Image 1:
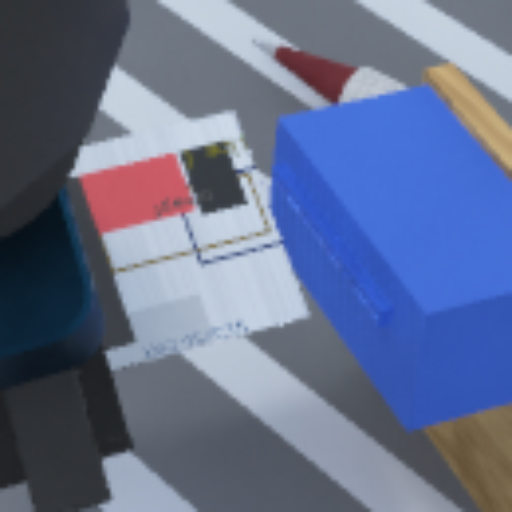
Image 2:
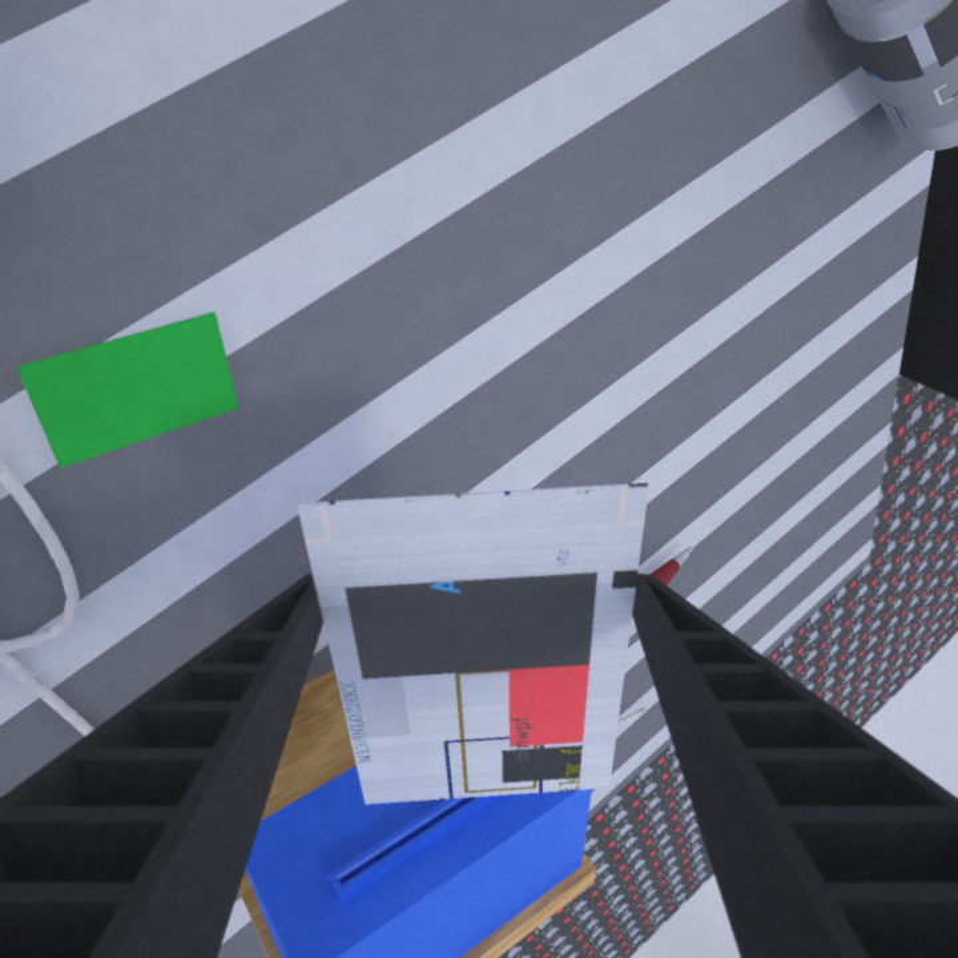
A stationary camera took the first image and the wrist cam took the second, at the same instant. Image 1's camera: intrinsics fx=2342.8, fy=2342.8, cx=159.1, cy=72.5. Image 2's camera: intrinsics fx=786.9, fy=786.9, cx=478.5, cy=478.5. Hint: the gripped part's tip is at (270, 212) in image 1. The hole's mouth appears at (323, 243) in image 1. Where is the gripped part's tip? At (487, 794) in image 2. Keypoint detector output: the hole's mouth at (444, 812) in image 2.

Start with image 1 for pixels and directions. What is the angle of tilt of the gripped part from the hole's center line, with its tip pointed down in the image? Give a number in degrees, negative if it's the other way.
-1
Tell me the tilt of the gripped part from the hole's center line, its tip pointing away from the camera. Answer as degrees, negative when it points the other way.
1
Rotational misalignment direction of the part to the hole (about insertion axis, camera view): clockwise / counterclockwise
clockwise
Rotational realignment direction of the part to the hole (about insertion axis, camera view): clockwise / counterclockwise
counterclockwise
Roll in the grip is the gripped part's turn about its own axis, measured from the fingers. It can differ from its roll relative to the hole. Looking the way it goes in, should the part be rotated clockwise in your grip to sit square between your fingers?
Yes
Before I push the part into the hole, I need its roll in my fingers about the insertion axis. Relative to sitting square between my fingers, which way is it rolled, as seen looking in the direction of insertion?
Counterclockwise
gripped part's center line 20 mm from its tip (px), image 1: (196, 231)
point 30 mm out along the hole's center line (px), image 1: (211, 271)
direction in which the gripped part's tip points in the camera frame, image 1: [0.91, -0.21, 0.37]
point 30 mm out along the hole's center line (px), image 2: (439, 735)
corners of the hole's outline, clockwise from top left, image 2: (342, 875), (531, 753), (534, 756), (345, 879)
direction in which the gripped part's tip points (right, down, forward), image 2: [0.03, 0.79, 0.62]
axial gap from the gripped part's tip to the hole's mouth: 11.7 mm
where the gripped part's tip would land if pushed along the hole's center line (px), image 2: (488, 822)
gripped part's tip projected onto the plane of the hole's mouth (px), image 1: (314, 202)
